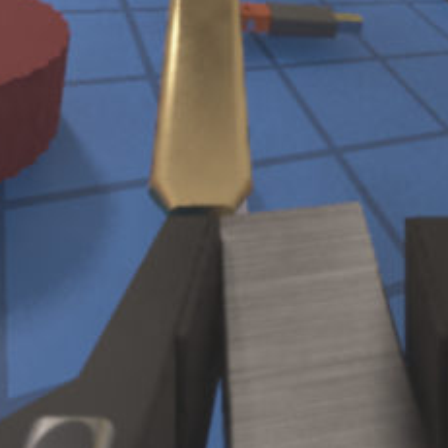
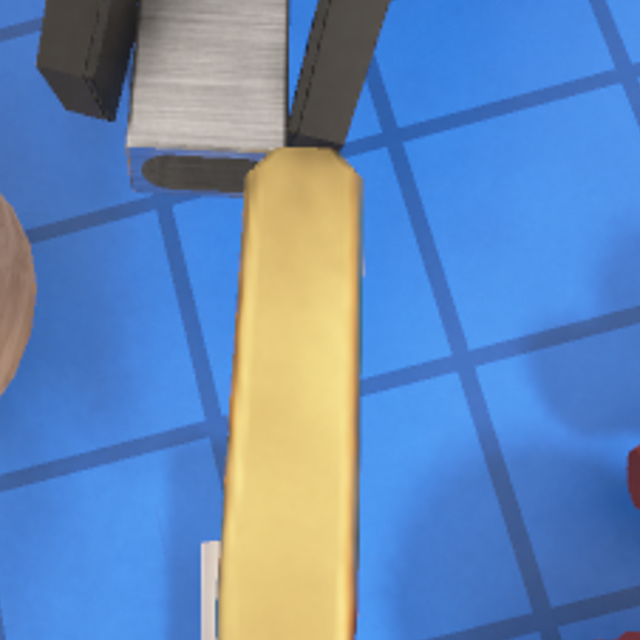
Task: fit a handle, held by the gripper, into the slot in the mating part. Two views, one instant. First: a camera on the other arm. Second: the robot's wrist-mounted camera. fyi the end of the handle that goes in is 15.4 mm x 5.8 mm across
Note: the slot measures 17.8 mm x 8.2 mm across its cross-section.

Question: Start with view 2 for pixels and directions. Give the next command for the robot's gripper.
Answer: Twist the handle 4 degrees clockwise, as seen from its rear end. Shift the handle 1.3 cm to the left and 0.6 cm away from the viewer. Then slide it straight in.
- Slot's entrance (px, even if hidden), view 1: [288, 234]
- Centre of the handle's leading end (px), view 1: [201, 213]
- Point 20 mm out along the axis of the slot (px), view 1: [271, 131]
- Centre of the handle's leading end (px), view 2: [305, 155]
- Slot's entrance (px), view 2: [207, 174]
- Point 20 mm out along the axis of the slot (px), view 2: [200, 307]
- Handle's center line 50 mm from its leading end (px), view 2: [289, 539]
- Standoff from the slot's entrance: 0.0 cm
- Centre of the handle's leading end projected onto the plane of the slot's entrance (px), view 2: [305, 153]
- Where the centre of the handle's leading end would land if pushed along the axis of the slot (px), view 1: [201, 215]

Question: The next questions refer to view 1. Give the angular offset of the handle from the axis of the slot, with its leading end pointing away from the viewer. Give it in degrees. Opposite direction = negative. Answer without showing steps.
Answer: -1

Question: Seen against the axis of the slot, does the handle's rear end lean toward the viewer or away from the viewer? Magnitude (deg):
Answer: Away, 1 degree
